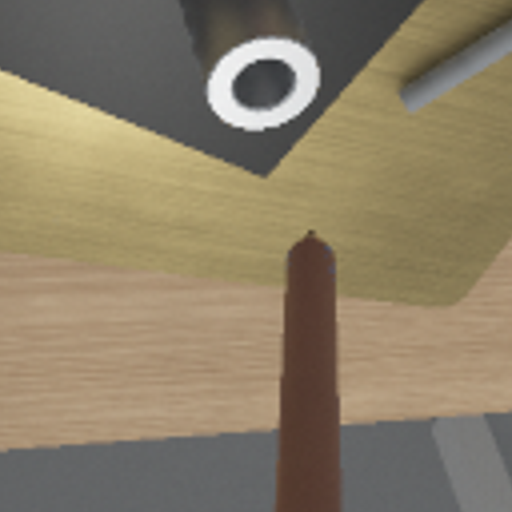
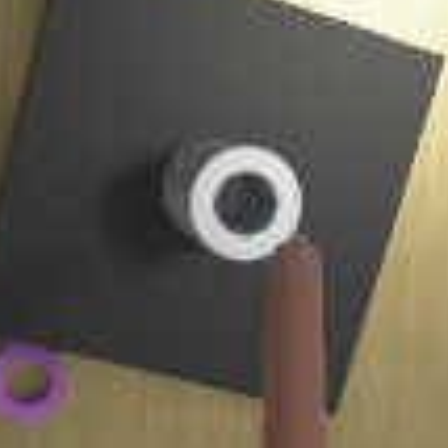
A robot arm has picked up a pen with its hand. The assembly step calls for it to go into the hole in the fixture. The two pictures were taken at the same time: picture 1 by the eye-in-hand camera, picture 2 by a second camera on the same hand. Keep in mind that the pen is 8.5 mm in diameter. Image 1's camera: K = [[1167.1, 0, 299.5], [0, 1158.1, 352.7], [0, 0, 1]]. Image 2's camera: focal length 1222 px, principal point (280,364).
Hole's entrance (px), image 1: (264,85)
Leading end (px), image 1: (311,231)
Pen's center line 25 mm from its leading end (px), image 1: (310,300)
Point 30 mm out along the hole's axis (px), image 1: (298,186)
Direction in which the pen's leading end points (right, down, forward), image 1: [0.01, -0.54, 0.84]
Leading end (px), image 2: (295,232)
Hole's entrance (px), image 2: (246,204)
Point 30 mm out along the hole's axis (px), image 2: (281,219)
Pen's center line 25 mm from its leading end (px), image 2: (294,304)
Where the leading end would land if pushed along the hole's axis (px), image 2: (243,209)
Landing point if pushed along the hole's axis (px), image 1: (260,82)

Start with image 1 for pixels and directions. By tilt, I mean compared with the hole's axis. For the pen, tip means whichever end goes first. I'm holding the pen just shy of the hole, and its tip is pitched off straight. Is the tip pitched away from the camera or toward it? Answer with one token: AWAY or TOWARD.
AWAY

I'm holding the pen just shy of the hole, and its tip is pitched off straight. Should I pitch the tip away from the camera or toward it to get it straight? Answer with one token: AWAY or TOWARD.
TOWARD

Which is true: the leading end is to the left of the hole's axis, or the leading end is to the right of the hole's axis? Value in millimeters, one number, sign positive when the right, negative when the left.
-0.5

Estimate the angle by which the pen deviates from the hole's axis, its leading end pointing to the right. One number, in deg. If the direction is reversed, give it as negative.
9

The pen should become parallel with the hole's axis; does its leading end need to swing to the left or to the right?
Left

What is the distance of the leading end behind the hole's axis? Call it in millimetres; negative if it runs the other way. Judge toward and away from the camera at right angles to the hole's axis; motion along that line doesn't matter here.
-1.1

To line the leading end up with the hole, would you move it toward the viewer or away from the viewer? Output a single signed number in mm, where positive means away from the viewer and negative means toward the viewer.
1.1
